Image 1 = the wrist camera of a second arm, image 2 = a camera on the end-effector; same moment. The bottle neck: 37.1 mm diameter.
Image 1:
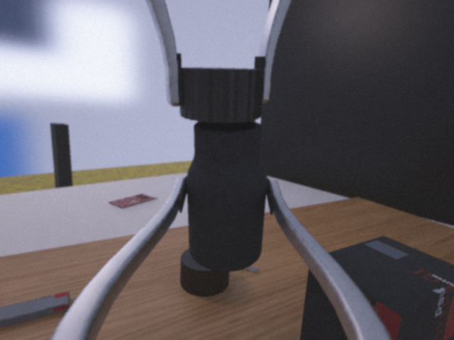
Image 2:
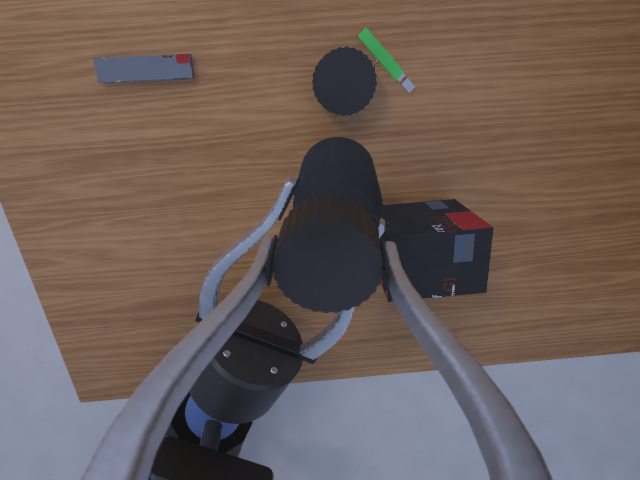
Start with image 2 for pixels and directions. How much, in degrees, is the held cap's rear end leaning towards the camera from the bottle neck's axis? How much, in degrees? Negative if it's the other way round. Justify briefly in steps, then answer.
If it were straight, the held cap would be seen about 30° from end-on
It's seen about 30° from end-on
Its rear end leans 30 - 30 = 0°
Answer: 0
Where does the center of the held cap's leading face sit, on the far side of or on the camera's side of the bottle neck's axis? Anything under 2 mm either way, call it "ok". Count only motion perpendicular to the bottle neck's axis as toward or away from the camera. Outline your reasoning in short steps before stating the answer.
Image 2: leading end at (328, 239), bottle neck at (337, 237)
Image 1: leading end at (220, 114), bottle neck at (228, 124)
Let g be the gap along the axis, d the offset away from image 2's camera, and s the offset to the right in image 2
s ≈ -3.9 mm
In image 2 it looks 1.2 mm out along the axis: 0.5 g + 0.87 d + 0.02 s = 1.2
In image 1 it looks 4.9 mm out along the axis: 0.98 g - 0.18 d + 0.09 s = 4.9
Solving: g = 5.1 mm, d = -1.5 mm
Answer: ok
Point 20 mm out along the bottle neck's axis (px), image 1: (229, 85)
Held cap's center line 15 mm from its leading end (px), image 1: (221, 85)
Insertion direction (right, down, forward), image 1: [-0.02, 0.93, 0.36]
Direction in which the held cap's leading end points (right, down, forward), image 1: [-0.02, 0.93, 0.36]
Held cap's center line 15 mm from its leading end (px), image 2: (327, 258)
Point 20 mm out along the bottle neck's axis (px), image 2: (337, 261)
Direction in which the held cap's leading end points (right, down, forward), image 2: [0.04, -0.50, 0.86]
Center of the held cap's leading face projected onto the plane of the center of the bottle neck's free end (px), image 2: (328, 234)
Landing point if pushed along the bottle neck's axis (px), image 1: (220, 124)
